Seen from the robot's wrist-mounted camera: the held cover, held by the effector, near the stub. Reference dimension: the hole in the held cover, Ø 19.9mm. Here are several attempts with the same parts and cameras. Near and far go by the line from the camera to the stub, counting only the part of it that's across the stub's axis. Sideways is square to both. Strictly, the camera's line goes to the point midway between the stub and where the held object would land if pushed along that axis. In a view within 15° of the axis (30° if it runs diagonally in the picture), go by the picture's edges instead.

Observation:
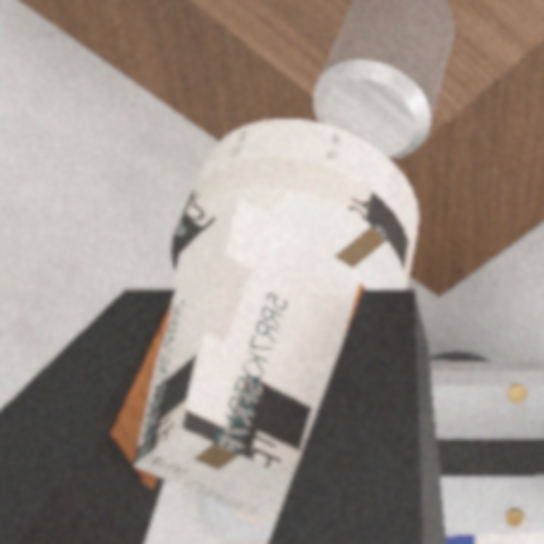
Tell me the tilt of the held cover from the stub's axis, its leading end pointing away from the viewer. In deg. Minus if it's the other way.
-0.5
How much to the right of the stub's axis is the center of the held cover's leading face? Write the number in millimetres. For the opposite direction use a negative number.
-3.3
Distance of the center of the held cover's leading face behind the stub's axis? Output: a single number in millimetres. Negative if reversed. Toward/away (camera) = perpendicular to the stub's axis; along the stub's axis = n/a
-2.0
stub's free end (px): (369, 118)
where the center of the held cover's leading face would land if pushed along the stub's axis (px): (352, 100)

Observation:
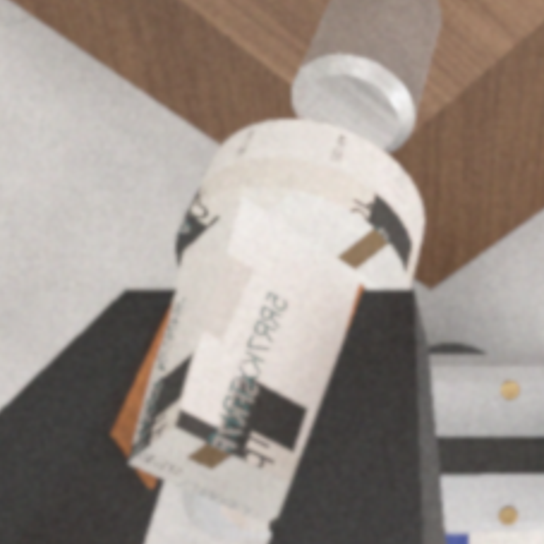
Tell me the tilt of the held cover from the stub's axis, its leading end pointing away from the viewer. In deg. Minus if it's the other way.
0.0
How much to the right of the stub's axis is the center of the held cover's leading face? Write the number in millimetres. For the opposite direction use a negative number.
0.0
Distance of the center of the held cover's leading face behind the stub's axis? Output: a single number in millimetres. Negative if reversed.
0.0
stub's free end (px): (351, 115)
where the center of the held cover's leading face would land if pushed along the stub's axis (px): (351, 115)

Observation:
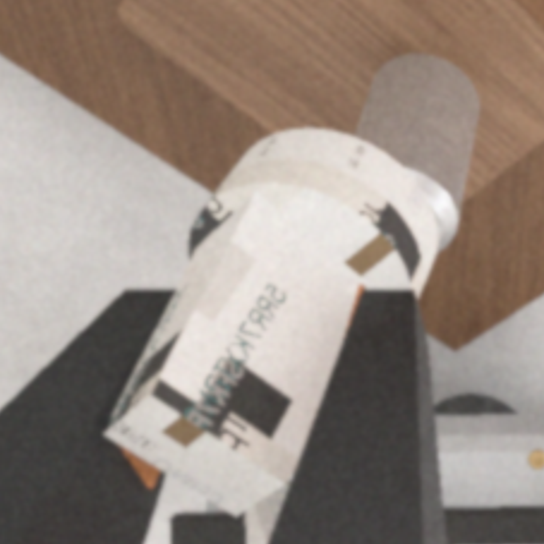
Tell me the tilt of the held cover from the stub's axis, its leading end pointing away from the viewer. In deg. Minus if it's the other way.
+4.6
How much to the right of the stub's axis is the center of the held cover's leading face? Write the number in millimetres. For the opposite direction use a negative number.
-7.6
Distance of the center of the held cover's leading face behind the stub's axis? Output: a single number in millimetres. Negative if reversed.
-4.1
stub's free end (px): (393, 223)
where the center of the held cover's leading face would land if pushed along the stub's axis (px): (347, 187)

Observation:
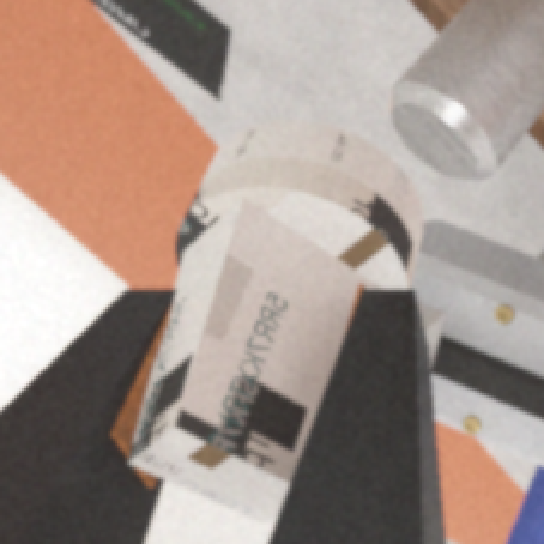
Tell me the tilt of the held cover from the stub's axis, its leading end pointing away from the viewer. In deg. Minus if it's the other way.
+28.3
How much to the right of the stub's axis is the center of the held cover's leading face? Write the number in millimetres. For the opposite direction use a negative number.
-6.2
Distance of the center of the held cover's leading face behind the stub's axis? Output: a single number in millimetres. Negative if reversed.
+4.5
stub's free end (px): (434, 142)
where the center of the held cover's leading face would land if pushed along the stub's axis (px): (390, 124)

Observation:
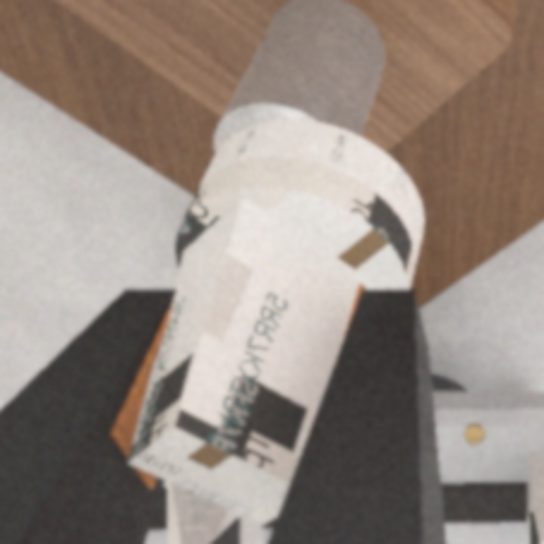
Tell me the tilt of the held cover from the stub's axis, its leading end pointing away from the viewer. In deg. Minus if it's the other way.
+0.1
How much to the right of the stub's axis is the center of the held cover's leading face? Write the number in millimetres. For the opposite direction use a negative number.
+6.7
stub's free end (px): (278, 167)
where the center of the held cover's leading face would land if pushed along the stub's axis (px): (330, 174)

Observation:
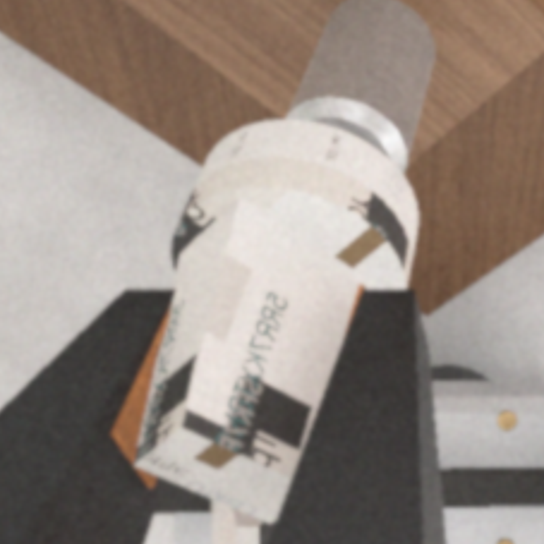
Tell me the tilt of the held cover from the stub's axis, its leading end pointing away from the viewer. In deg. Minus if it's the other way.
+0.9
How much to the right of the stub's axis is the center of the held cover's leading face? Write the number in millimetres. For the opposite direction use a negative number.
-1.5
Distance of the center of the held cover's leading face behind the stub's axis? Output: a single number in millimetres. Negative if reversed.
-1.7
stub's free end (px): (341, 158)
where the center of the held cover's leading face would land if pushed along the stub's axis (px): (334, 146)

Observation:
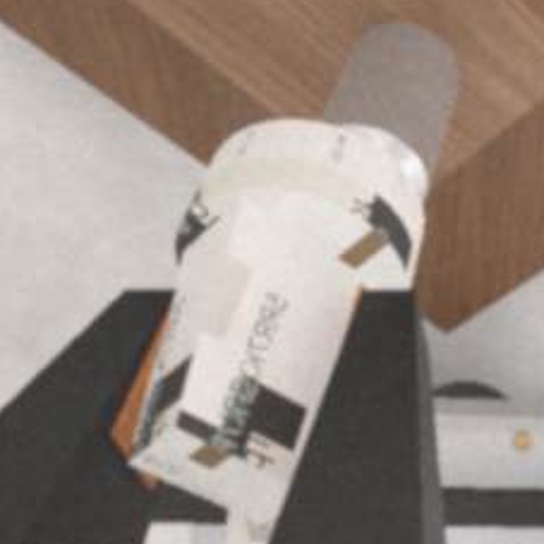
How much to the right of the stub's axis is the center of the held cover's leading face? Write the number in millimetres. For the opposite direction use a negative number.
-4.4
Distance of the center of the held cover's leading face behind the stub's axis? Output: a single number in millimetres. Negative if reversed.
-4.0
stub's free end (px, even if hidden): (363, 184)
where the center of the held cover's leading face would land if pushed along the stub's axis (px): (341, 152)

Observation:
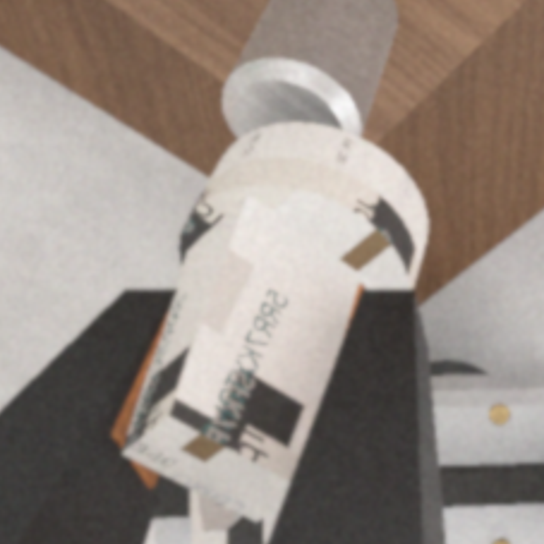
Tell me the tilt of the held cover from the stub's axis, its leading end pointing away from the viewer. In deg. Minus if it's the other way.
+1.7
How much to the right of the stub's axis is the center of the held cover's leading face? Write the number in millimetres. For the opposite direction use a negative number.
+8.1
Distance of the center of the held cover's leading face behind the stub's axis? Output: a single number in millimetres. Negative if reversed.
+5.3
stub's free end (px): (288, 126)
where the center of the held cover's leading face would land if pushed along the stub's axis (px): (335, 176)
